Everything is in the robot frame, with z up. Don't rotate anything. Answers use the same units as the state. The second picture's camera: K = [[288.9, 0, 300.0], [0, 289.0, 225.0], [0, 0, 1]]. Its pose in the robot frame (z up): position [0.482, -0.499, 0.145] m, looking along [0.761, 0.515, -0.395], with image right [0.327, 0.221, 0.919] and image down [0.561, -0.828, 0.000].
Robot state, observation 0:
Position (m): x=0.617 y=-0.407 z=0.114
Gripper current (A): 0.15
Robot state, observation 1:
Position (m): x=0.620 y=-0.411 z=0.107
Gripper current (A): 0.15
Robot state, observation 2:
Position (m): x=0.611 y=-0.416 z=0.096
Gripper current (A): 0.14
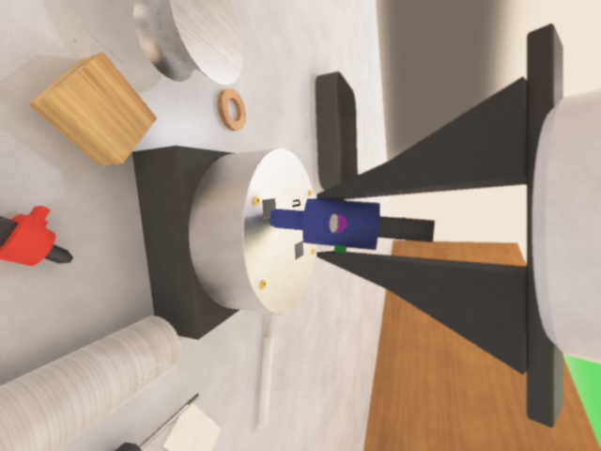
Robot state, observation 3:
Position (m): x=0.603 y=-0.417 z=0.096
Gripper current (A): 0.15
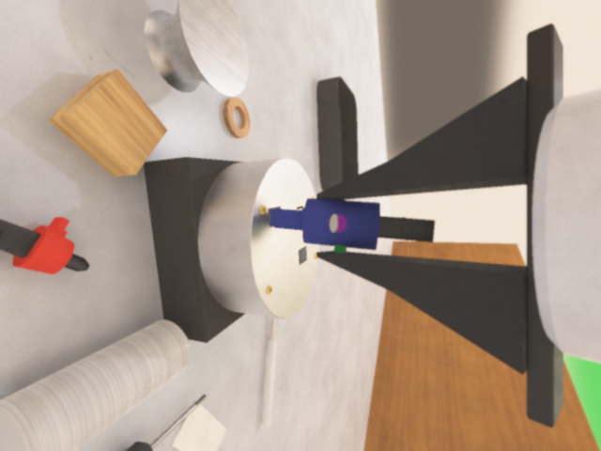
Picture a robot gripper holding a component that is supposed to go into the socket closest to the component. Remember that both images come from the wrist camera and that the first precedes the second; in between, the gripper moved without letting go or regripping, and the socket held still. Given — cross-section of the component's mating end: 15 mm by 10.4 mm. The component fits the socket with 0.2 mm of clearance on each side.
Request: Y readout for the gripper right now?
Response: -0.417 m

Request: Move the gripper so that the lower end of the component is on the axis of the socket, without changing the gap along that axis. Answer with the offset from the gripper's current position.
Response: x=0.004 y=0.004 z=0.000

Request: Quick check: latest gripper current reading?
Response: 0.15 A

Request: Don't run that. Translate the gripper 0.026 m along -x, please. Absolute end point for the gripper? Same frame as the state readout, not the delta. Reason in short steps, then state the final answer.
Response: Now at x=0.603 y=-0.417 z=0.096
Move by x=-0.026 y=0.000 z=0.000
x: 0.603 - 0.026 = 0.577
y: -0.417 + 0.000 = -0.417
z: 0.096 + 0.000 = 0.096
Final answer: x=0.577 y=-0.417 z=0.096
